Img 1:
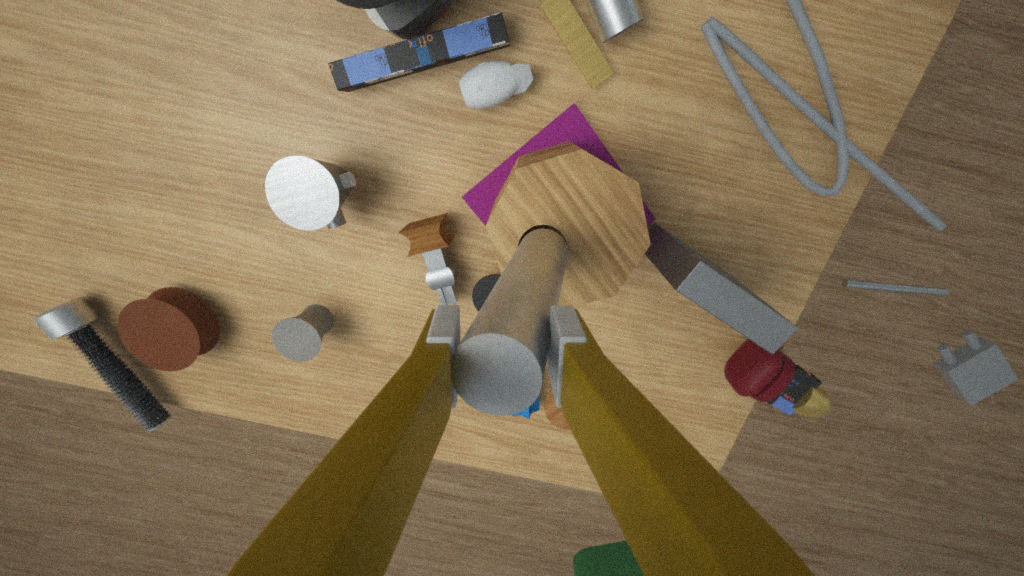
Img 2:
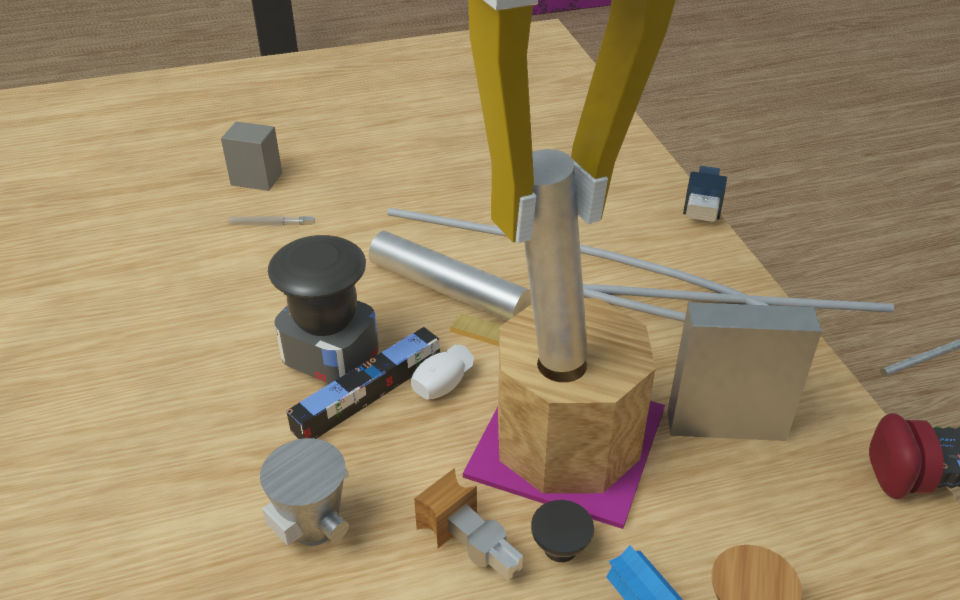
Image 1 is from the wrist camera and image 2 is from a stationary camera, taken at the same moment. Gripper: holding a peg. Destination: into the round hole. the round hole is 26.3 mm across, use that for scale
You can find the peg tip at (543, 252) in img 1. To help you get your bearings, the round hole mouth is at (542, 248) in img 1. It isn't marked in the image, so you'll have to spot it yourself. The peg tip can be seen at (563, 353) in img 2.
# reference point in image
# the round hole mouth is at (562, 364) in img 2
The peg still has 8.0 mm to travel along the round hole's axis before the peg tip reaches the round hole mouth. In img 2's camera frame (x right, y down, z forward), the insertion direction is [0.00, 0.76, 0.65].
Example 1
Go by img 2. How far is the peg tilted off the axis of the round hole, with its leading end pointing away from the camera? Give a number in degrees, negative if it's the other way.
5
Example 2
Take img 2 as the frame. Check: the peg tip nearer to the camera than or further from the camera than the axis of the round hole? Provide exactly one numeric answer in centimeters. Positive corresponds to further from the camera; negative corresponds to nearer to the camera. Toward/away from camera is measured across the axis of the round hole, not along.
0.03
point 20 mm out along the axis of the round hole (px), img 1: (543, 260)
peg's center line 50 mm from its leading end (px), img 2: (556, 284)
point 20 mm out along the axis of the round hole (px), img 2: (564, 336)
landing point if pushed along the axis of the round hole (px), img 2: (562, 364)
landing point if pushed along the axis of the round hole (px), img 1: (542, 248)
